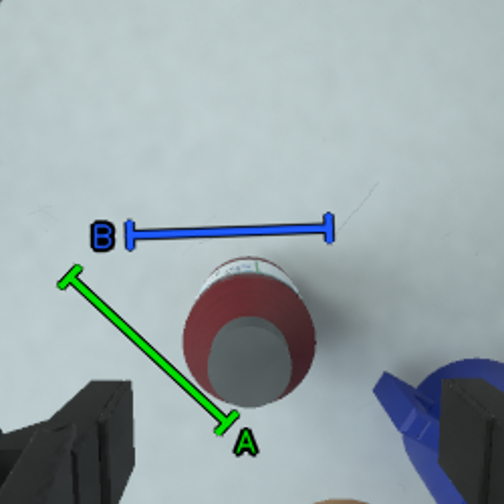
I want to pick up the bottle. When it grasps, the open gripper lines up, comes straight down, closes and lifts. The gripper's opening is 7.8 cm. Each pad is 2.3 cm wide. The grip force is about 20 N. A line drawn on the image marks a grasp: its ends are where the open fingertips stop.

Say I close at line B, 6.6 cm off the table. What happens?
The fingers miss it, and close on air.
